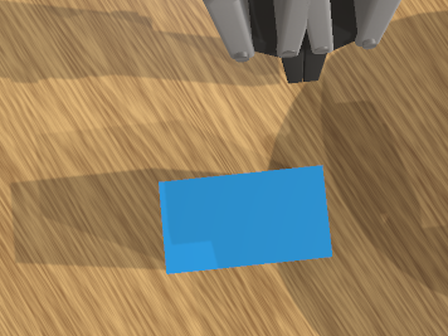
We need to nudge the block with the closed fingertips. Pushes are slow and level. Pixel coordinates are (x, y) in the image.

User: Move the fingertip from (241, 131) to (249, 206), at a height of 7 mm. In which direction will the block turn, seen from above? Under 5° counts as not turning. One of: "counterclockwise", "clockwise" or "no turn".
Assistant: no turn
